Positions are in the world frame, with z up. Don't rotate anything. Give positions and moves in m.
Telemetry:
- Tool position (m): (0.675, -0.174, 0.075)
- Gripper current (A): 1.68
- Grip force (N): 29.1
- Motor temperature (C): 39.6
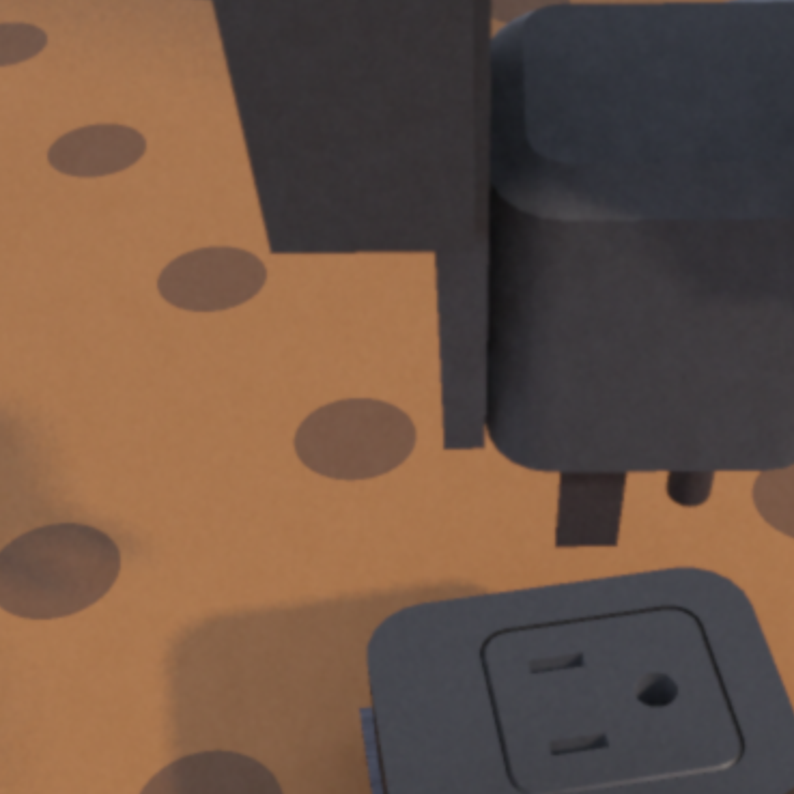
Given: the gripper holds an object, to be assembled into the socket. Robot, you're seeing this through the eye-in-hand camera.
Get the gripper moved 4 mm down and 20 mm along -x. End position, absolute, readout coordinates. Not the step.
(0.655, -0.174, 0.071)

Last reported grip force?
29.1 N

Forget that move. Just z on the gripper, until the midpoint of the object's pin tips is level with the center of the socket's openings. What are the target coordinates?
(0.675, -0.174, 0.039)
